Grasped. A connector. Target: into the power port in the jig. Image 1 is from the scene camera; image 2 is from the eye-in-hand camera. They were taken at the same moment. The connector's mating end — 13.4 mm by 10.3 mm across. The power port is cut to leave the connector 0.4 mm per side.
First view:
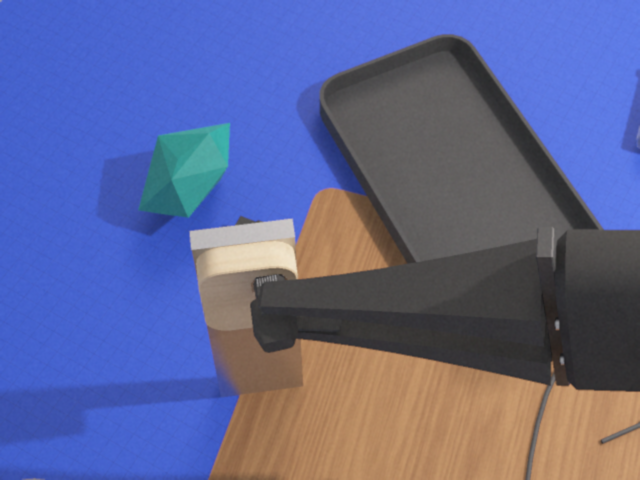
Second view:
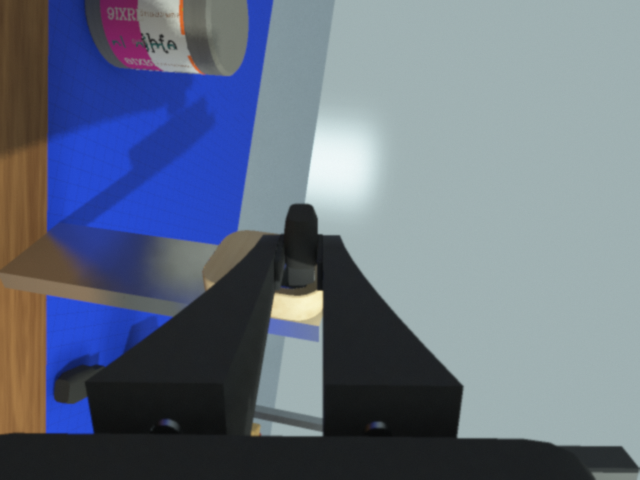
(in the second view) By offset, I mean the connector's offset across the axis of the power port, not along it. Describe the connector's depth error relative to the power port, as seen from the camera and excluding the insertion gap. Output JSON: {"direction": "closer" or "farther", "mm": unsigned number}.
{"direction": "closer", "mm": 0.8}

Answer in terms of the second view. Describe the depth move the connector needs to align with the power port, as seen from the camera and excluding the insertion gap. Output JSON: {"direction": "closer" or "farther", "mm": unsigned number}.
{"direction": "farther", "mm": 0.8}

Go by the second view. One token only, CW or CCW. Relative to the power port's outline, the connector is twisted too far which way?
CCW

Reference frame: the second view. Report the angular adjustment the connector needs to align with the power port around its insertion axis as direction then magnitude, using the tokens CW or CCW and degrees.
CW 12

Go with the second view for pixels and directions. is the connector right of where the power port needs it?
yes

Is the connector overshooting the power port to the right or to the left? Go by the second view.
right

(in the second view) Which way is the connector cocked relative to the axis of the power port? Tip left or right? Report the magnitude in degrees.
0°

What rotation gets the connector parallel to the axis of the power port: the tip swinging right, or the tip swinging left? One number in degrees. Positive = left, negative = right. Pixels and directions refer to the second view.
0
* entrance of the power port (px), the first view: x=269, y=282
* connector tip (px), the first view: x=269, y=281
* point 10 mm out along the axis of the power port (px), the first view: x=272, y=302
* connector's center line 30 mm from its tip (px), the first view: x=277, y=343
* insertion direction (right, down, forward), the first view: [-0.14, -0.85, 0.52]
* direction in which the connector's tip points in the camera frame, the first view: [-0.14, -0.85, 0.52]
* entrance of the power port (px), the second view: x=294, y=277
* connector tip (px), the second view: x=302, y=275
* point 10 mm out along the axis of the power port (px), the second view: x=293, y=257
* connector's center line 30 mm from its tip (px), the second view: x=301, y=214
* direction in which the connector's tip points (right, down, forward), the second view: [-0.01, 0.83, 0.57]
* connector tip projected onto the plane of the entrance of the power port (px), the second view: x=302, y=278
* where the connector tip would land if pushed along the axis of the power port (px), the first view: x=268, y=278
